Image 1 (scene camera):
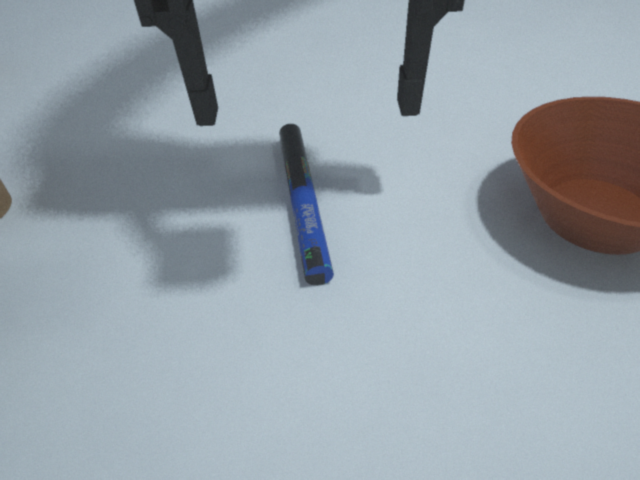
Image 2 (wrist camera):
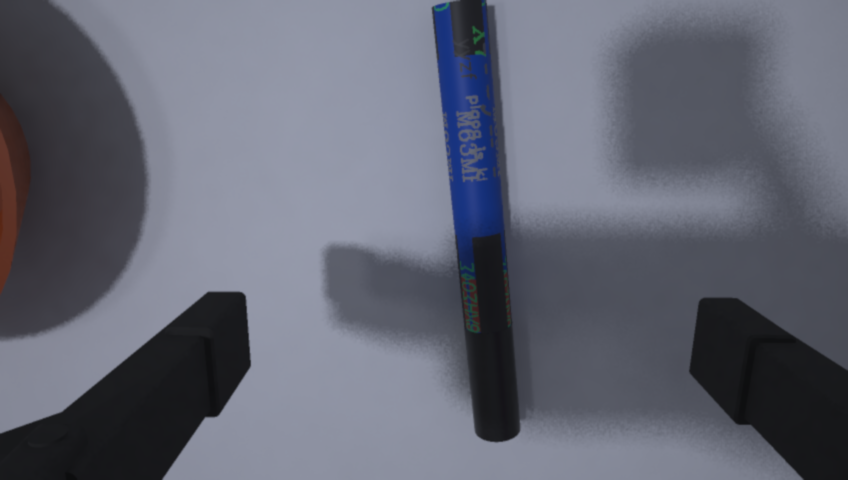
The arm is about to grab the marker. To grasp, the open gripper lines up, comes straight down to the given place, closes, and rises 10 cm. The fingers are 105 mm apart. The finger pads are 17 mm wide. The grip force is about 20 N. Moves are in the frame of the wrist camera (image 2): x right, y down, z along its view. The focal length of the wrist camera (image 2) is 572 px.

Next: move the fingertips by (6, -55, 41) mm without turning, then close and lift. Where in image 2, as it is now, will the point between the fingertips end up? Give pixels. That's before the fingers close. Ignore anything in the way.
(477, 132)

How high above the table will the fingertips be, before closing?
7 mm

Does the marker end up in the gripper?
Yes
